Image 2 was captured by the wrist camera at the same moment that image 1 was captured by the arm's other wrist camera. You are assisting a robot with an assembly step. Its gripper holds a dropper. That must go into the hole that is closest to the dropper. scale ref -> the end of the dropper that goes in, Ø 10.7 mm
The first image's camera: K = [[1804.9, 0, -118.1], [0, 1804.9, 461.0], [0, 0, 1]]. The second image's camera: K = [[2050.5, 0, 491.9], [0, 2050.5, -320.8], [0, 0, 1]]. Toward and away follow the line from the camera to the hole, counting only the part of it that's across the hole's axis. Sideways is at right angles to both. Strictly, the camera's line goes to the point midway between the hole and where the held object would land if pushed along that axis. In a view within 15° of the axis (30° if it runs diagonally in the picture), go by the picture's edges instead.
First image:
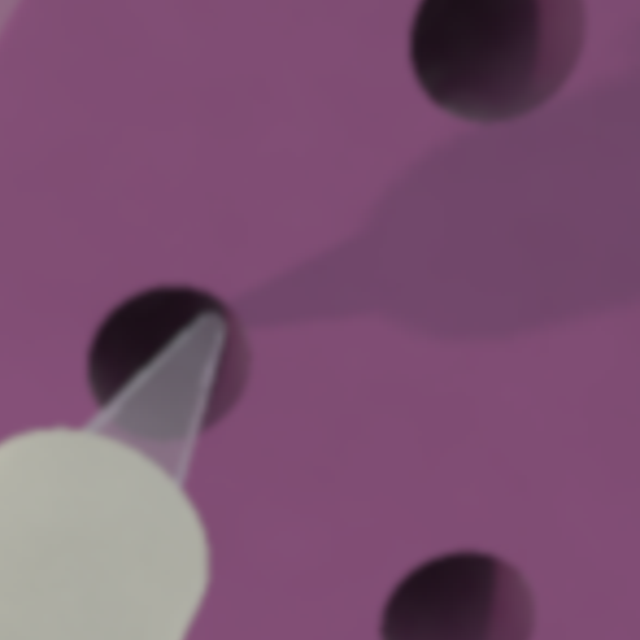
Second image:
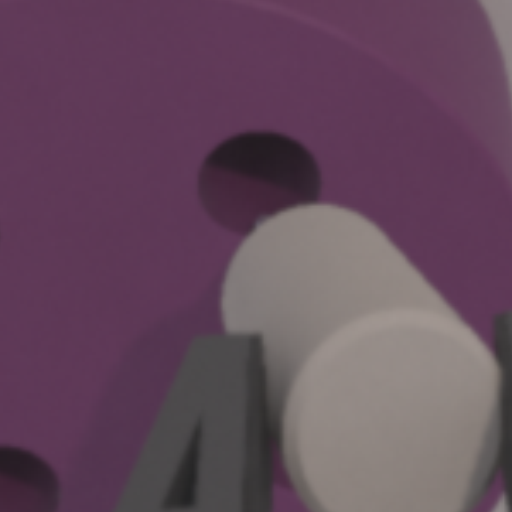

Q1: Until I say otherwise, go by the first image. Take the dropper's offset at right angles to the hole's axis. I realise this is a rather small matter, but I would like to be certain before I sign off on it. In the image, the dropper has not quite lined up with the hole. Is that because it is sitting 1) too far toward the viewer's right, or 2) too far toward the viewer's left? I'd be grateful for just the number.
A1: 1

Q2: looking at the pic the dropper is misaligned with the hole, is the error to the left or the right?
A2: to the right

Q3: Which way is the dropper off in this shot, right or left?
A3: It's off to the right.

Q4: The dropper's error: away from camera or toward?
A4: Toward the camera.

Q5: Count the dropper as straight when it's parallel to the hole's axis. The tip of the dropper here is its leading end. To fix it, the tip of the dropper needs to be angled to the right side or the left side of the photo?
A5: It needs to be angled to the left side.

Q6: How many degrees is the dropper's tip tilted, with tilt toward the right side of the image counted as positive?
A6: 24°
